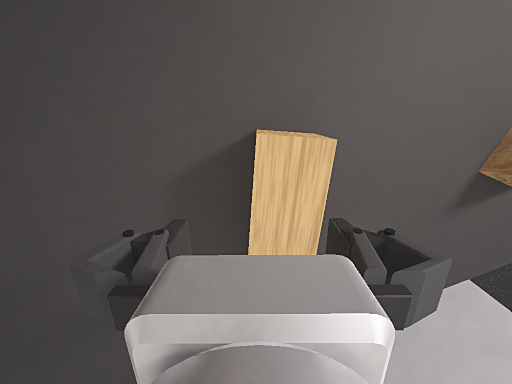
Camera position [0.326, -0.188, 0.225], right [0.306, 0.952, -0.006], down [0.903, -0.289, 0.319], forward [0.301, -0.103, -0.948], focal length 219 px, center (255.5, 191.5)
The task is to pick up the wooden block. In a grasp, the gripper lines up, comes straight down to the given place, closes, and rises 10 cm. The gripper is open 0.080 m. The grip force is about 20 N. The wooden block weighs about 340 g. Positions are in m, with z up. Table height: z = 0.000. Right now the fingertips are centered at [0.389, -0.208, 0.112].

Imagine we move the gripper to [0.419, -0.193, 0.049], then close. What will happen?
It's held firmly, and lifts cleanly.

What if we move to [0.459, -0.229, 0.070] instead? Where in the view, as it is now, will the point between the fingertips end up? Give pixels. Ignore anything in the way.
[258, 286]

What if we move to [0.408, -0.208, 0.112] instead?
[268, 263]

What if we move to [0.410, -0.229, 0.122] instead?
[234, 286]

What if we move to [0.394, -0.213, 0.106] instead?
[252, 242]
